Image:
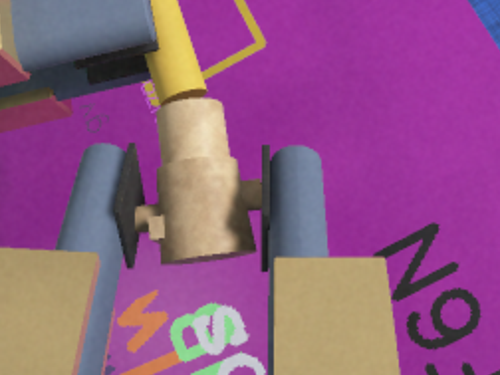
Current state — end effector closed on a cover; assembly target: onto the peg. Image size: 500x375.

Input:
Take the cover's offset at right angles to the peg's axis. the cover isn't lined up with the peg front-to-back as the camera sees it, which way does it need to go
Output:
back, away from the camera

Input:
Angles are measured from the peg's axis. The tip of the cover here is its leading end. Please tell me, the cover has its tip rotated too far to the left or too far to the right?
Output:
Too far to the right.
